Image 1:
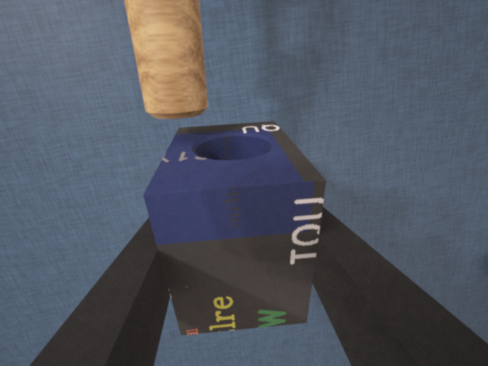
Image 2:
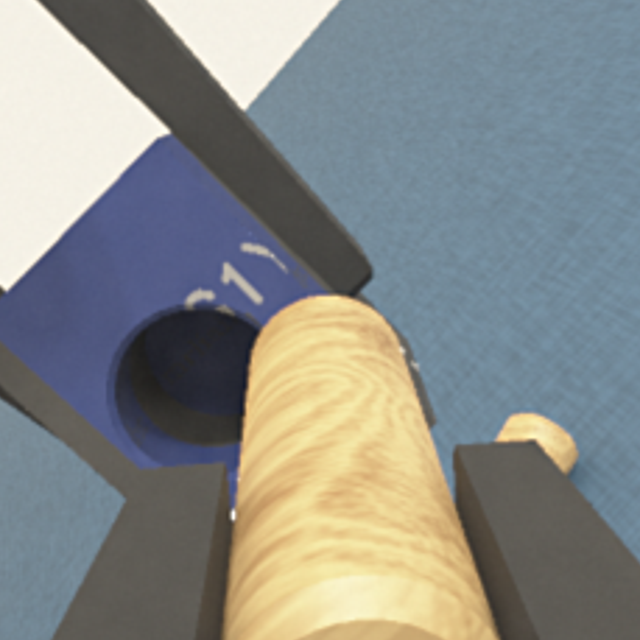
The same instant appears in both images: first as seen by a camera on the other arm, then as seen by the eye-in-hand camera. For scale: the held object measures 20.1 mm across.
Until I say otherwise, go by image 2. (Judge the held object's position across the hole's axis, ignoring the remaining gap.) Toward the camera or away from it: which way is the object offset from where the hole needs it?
Toward
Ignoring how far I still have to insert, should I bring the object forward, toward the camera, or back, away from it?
I should bring it back.
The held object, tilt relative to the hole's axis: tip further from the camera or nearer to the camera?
nearer
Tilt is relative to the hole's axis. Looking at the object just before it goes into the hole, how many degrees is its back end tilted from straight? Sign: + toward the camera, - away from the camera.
-2.3°
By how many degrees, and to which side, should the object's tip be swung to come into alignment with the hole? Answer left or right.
1.6 degrees, right
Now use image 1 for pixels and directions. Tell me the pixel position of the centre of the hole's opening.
[233, 144]
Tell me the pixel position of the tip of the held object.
[178, 114]
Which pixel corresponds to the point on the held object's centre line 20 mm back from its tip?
[168, 45]
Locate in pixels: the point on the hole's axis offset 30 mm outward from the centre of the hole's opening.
[226, 36]
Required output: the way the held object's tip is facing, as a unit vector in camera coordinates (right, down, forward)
[0.04, 0.90, 0.43]
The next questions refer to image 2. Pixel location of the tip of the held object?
[326, 365]
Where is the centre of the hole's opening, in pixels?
[202, 396]
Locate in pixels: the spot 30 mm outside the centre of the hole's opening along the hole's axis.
[177, 467]
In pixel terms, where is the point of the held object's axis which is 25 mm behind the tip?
[334, 431]
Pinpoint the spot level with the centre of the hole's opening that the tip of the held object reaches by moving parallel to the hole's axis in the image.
[326, 349]
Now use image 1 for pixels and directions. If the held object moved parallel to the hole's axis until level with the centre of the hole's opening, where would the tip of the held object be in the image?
[182, 141]
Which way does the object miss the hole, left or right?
left
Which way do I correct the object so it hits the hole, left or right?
right
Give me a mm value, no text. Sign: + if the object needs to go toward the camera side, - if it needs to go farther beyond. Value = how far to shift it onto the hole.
8.6
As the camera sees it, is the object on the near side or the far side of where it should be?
the far side
